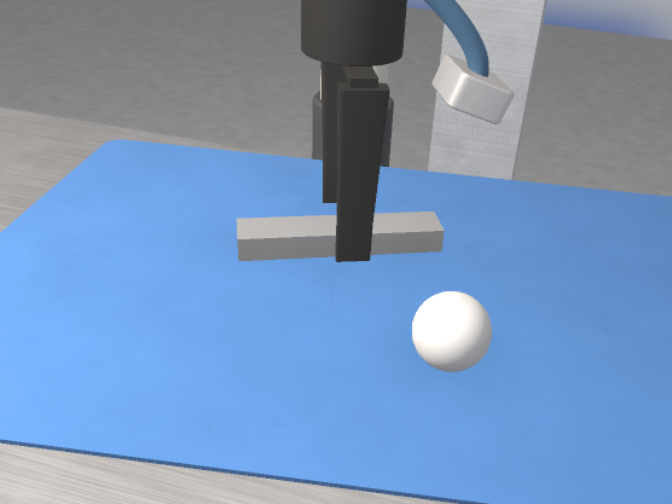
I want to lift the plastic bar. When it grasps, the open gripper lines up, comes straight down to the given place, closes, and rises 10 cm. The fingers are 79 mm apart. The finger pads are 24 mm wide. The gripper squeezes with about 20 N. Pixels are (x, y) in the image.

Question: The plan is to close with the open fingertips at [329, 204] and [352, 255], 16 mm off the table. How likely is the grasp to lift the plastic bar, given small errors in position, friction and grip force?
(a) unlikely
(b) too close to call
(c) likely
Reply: b
